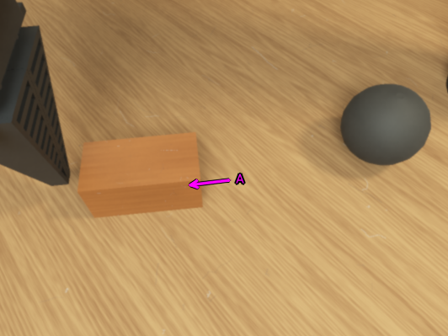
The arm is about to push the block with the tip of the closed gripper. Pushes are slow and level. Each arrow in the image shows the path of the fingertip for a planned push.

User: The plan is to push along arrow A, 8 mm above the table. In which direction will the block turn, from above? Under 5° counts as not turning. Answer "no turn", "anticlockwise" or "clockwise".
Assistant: no turn
